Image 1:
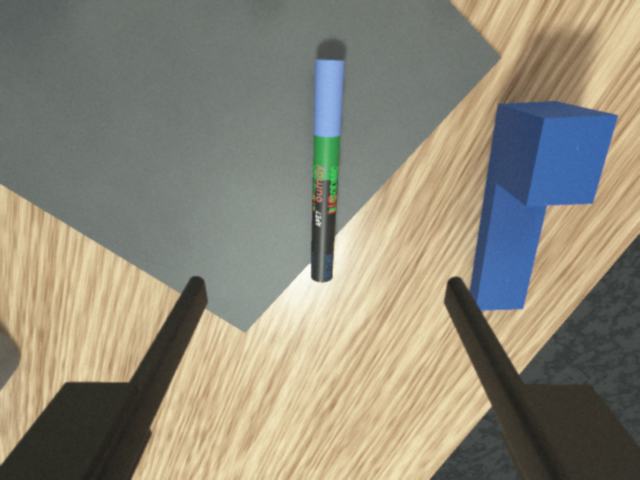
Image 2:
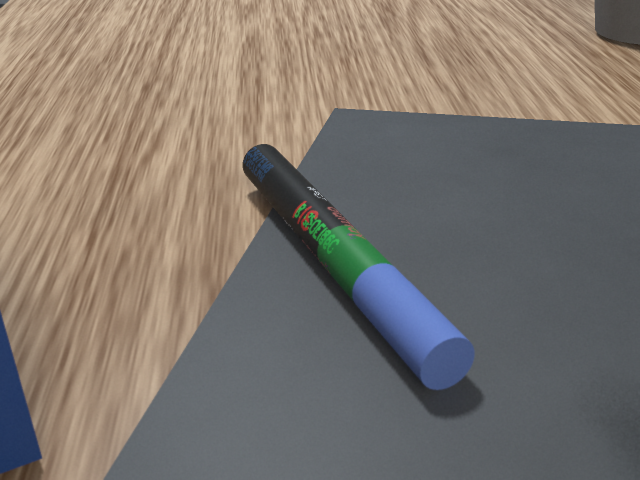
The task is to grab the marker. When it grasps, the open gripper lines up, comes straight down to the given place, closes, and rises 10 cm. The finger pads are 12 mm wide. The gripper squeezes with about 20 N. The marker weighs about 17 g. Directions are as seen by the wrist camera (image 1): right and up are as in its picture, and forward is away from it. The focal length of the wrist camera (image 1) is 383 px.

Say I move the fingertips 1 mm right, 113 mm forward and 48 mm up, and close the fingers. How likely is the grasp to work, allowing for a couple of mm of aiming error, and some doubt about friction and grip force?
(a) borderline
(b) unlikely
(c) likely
b
